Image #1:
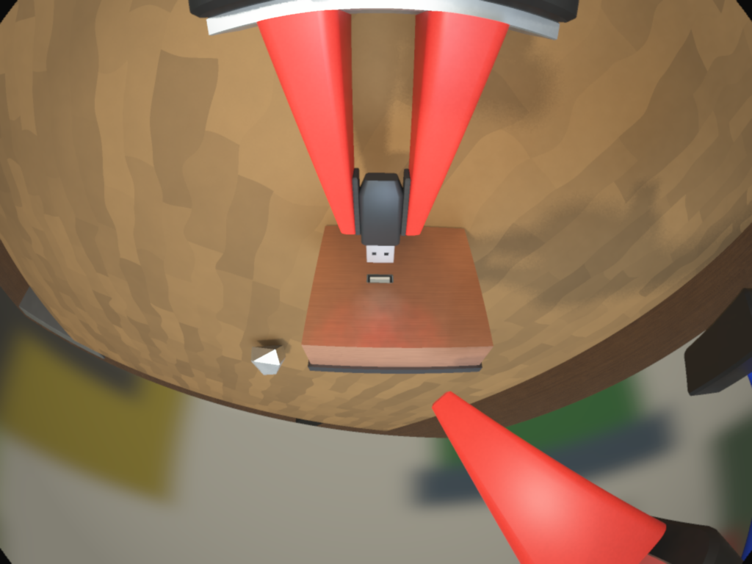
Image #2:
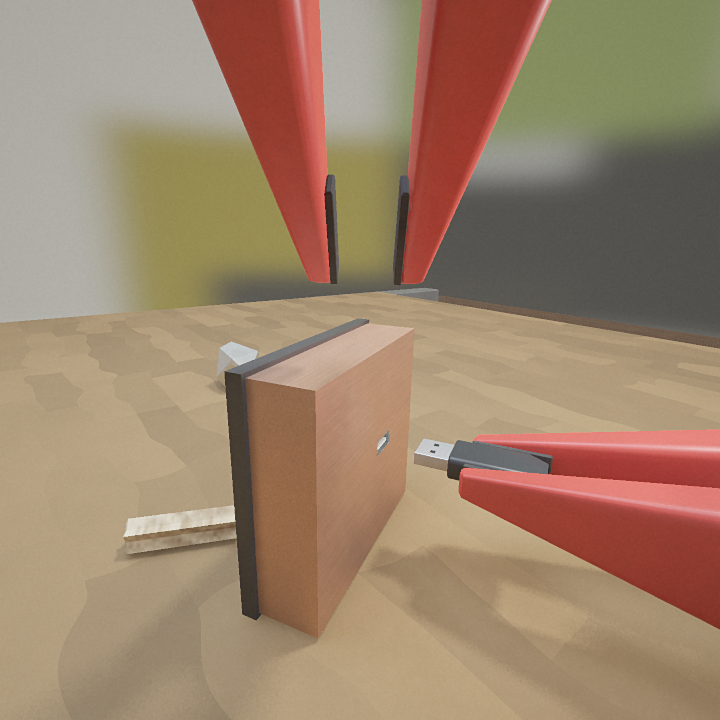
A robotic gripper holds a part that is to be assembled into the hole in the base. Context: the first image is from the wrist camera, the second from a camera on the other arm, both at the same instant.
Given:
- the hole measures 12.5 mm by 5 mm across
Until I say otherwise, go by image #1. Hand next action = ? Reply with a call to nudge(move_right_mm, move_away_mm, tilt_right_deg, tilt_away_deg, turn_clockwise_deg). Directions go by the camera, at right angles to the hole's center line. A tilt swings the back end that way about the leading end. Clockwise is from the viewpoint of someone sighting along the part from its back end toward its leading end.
nudge(0.0, -0.2, 0, 0, 0)
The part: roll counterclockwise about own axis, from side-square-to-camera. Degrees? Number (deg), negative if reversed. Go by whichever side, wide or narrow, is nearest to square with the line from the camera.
0
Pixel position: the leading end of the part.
(380, 259)
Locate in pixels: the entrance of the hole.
(379, 278)
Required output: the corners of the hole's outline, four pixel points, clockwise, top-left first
(367, 274), (392, 274), (392, 282), (366, 282)
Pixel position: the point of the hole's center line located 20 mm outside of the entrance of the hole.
(380, 249)
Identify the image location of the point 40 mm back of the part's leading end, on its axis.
(381, 182)
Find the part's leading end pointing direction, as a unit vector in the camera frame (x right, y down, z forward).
[0.00, 0.62, 0.78]
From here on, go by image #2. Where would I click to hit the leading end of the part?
(418, 450)
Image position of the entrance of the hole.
(383, 442)
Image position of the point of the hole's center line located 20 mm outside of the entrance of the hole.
(436, 454)
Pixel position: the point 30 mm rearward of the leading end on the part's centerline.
(506, 469)
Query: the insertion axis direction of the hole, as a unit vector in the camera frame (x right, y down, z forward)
[-0.92, -0.13, 0.38]
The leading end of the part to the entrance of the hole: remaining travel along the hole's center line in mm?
13 mm
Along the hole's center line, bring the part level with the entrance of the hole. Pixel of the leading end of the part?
(383, 443)
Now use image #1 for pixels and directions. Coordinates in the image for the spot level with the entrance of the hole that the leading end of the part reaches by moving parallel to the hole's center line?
(380, 278)
